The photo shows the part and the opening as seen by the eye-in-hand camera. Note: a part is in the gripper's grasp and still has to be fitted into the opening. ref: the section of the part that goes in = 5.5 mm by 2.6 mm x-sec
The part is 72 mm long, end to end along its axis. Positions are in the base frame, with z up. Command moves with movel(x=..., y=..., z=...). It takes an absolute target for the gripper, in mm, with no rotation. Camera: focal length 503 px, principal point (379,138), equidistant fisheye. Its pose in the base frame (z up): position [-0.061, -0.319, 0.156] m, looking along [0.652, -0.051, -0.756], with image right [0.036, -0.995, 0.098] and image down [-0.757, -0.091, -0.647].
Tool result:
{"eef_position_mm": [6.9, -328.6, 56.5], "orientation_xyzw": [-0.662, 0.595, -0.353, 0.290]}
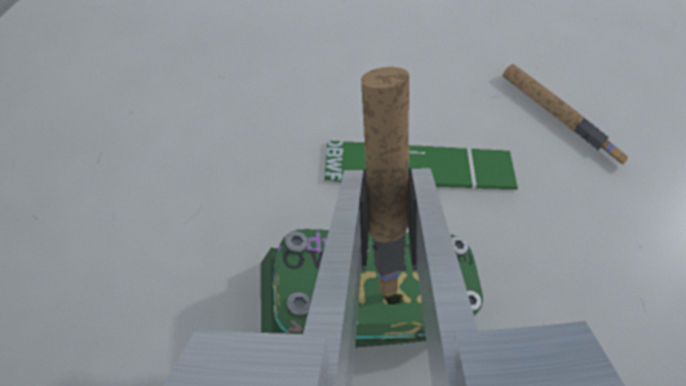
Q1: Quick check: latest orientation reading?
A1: [-0.662, 0.595, -0.353, 0.290]
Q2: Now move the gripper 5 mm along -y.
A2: movel(x=6.9, y=-333.6, z=56.5)
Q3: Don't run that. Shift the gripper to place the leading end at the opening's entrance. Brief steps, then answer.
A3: Now at [6.9, -328.6, 56.5]
Move by [-1.0, -1.5, -2.3]
x: 6.9 - 1.0 = 5.9
y: -328.6 - 1.5 = -330.1
z: 56.5 - 2.3 = 54.2
Final answer: movel(x=5.9, y=-330.1, z=54.2)
